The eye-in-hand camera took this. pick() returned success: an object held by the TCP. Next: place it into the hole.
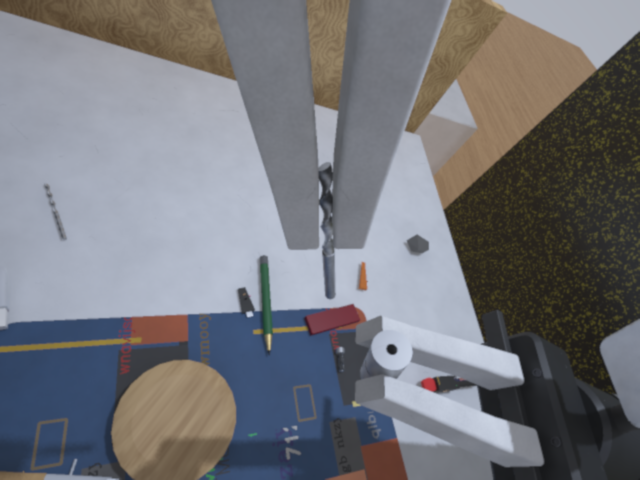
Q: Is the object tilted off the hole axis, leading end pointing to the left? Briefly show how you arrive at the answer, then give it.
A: Leading end at (330, 295)
50 mm back along its center line: (326, 209)
If it were straight, that would be at (340, 213)
The difference has a component of 15.3 px to the left
At about 3.5 px/mm, that's 15.3 / 3.5 = 4.4 mm
Its tail end leans asin(4.4 / 50) = 5° that way, so its leading end points to the right
=> no

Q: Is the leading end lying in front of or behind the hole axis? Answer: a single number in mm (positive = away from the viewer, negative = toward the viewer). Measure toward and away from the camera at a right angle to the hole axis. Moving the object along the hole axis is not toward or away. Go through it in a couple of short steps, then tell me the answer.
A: Leading end at (330, 295), hole at (391, 349)
Gap along the axis ≈ 10.5 mm
Pushed straight in, it lands at (328, 306)
Its miss has a component of 19.4 px away from the viewer
Scale that way ≈ 2.33 px/mm
Offset = 19.4 / 2.33 = 8.3 mm
=> 8.3
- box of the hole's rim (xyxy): [386, 343, 397, 355]
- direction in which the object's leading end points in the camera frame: [0.05, 0.60, 0.80]
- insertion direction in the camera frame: [-0.04, 0.58, 0.82]
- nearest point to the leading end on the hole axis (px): (397, 339)
